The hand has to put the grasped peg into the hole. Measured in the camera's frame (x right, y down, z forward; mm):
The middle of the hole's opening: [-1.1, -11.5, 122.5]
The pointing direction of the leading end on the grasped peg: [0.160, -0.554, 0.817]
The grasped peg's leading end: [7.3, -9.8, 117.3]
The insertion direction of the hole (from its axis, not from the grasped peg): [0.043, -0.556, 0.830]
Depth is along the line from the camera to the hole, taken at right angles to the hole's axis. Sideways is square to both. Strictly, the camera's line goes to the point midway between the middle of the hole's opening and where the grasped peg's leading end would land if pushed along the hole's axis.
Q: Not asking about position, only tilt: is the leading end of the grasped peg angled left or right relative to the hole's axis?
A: Right

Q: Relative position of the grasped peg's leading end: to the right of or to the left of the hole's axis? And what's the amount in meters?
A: 0.0086 m right

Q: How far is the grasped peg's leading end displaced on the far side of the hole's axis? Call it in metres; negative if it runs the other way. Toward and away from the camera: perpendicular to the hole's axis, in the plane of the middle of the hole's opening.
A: -0.0017
